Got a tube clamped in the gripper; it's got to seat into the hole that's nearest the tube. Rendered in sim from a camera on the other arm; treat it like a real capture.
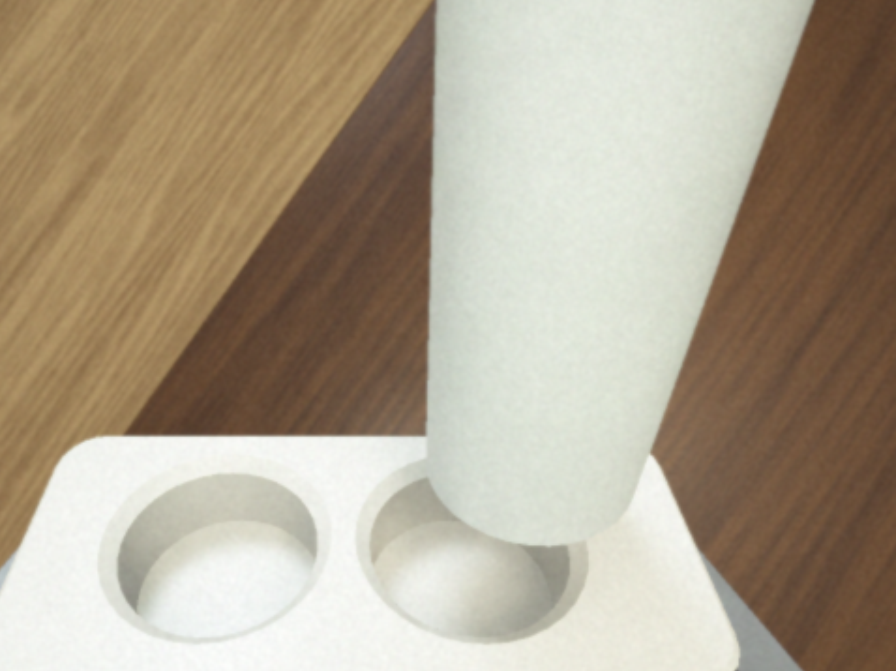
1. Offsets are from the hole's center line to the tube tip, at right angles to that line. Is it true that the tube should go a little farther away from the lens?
No

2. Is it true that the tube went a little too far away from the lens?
Yes

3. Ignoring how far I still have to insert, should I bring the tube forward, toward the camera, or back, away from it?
I should bring it forward.

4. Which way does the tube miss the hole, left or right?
right

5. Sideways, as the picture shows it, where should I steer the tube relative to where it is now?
Further left

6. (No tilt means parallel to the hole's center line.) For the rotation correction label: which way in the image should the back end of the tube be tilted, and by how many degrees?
Right, 3°
